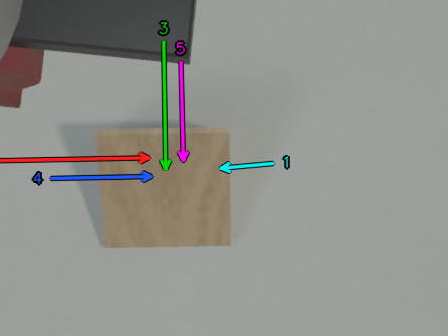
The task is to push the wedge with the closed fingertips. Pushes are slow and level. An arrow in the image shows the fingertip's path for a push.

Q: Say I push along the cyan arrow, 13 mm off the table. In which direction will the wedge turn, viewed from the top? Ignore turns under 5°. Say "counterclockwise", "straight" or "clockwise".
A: straight
